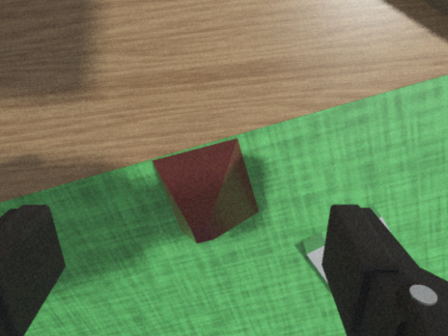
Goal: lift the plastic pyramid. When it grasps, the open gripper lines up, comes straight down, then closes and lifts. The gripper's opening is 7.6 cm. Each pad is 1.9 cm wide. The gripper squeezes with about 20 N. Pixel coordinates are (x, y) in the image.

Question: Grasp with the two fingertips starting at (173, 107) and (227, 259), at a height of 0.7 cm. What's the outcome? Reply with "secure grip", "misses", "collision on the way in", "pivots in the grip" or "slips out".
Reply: secure grip
